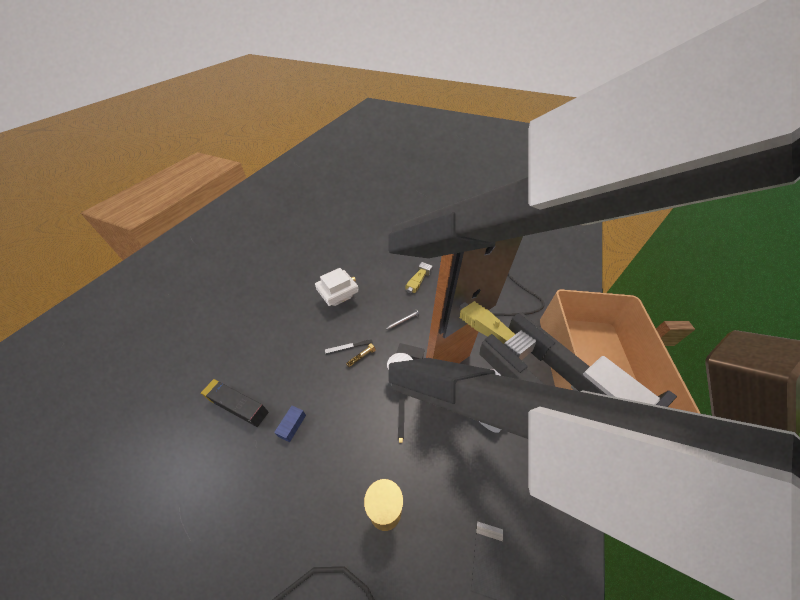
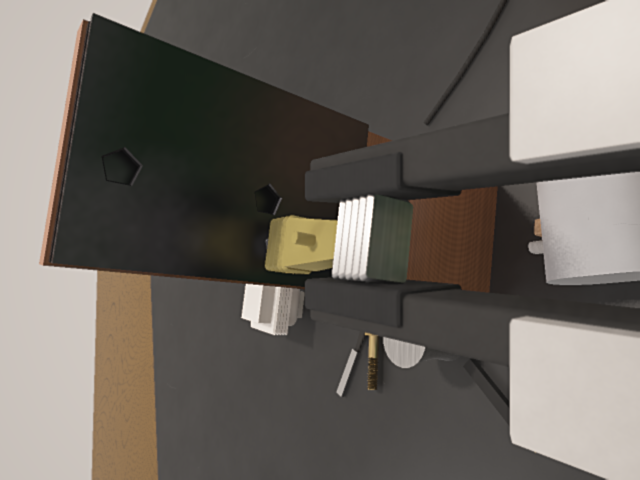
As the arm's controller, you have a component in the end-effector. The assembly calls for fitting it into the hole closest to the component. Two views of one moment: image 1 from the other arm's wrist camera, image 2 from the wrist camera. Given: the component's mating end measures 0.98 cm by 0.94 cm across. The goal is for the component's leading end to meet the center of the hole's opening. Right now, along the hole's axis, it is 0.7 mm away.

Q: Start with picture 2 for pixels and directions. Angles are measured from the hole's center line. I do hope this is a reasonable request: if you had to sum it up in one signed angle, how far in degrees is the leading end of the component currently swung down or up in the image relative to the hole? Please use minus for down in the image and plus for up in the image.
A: -2.8°
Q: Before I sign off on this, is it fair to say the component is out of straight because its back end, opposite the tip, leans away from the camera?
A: No
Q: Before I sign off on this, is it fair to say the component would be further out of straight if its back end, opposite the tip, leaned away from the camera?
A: No
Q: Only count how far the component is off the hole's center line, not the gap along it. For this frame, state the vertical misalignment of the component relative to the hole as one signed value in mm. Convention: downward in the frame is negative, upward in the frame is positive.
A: -18.2 mm
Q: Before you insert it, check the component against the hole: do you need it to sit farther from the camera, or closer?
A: Closer
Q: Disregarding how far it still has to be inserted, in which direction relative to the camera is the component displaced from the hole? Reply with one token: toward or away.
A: away
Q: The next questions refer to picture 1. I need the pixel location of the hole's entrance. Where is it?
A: (476, 293)
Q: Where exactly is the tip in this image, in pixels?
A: (462, 306)
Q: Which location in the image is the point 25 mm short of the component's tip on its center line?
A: (482, 320)
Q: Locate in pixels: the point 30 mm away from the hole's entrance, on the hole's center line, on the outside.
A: (500, 313)
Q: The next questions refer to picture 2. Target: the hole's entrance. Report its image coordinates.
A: (267, 199)
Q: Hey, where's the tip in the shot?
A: (275, 246)
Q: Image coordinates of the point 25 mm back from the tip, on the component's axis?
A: (305, 244)
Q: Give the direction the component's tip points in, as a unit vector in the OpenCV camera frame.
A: [-0.50, 0.04, 0.86]
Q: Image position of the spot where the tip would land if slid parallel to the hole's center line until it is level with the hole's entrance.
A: (274, 246)
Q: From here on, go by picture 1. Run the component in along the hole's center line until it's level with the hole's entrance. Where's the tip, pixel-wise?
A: (461, 305)
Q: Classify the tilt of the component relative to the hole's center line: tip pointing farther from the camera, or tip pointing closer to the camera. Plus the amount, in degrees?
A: 5.1 deg farther
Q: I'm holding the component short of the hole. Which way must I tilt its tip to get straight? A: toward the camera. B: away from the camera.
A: A
